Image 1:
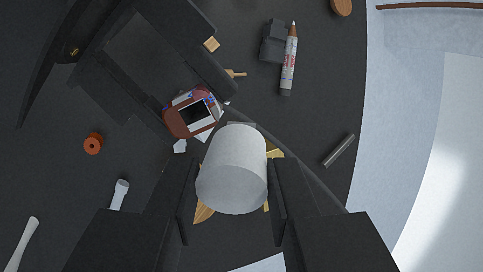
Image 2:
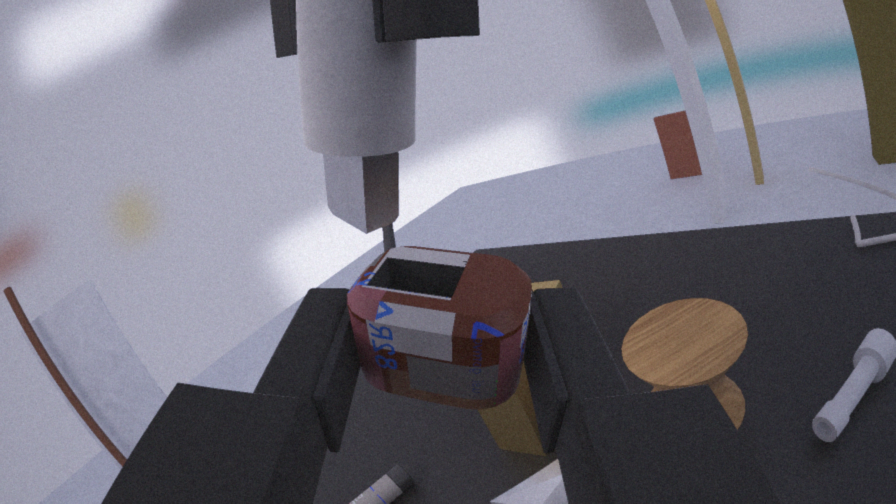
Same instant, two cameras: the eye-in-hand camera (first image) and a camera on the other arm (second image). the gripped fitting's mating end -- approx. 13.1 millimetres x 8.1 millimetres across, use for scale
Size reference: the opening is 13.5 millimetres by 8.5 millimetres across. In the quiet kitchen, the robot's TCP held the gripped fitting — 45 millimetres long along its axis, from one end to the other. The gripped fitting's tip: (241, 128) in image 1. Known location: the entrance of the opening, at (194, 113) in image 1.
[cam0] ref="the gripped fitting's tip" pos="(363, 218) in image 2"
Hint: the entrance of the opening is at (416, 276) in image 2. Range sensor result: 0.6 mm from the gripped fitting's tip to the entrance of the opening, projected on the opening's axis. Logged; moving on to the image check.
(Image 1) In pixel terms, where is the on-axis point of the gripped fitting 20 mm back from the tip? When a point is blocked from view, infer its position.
(237, 150)
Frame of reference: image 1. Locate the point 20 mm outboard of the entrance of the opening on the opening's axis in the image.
(183, 130)
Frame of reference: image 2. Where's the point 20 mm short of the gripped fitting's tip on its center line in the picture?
(357, 120)
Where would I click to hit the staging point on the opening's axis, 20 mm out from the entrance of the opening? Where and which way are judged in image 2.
(407, 149)
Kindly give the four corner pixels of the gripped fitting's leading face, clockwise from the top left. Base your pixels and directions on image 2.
(333, 215), (360, 204), (395, 222), (366, 234)
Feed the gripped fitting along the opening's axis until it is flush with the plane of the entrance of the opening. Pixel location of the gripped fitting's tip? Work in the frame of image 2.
(363, 221)
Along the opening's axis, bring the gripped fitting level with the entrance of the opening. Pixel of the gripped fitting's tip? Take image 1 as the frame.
(241, 128)
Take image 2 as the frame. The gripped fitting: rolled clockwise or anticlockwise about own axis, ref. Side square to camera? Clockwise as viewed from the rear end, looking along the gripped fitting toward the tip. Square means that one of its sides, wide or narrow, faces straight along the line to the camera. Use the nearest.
anticlockwise
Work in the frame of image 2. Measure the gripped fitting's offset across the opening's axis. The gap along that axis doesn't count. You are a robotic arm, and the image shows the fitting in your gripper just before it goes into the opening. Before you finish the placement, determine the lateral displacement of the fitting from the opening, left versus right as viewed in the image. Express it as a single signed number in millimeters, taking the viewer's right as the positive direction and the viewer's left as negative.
-8 mm
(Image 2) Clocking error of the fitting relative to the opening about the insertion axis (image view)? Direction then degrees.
CW 27 deg
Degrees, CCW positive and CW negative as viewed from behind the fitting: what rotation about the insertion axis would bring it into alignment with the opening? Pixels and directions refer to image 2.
27°
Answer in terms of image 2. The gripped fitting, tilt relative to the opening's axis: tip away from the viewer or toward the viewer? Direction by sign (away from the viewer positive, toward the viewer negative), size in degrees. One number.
+2
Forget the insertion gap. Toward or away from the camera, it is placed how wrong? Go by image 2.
Too far away from the camera
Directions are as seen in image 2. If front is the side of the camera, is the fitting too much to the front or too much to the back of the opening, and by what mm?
Too much to the back, 22 mm.
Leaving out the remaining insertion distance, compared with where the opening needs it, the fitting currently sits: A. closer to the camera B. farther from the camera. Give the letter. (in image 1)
B
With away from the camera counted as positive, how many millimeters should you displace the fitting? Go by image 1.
-1 mm
